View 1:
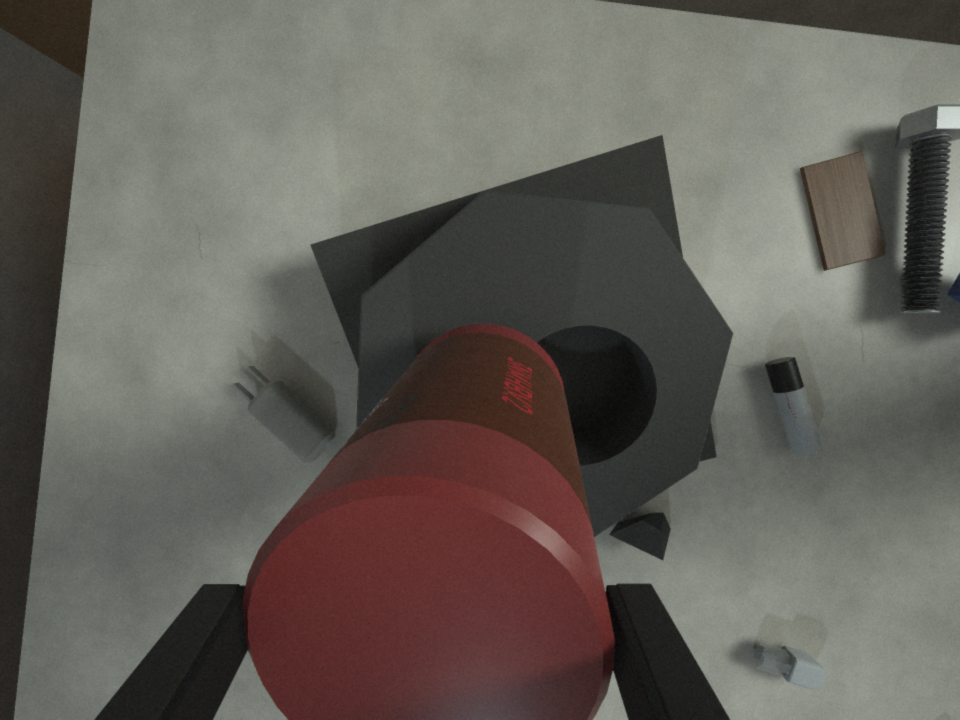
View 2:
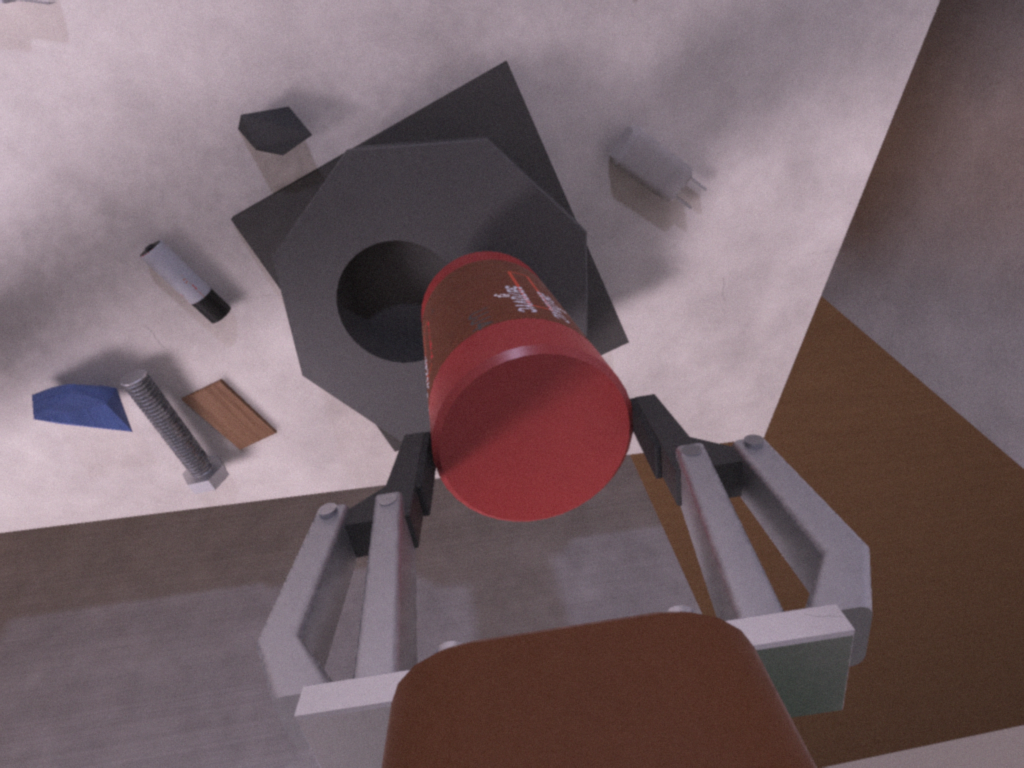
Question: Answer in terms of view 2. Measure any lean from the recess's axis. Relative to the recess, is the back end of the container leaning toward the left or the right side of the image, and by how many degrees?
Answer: Toward the right side, 7 degrees
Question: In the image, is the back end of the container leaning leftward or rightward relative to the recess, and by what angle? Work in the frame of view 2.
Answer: Rightward, 7°
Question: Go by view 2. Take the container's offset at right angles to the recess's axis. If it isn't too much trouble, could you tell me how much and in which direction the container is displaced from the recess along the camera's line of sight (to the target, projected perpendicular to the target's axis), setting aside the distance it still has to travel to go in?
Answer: 10.5 mm toward the camera
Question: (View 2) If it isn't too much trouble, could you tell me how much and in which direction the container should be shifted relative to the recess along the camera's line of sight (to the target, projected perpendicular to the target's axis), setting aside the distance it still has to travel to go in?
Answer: 10.5 mm away from the camera
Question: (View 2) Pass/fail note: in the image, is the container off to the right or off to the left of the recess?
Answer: Off to the right
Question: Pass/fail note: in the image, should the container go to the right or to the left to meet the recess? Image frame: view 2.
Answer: To the left
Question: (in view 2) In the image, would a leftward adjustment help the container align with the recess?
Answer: Yes
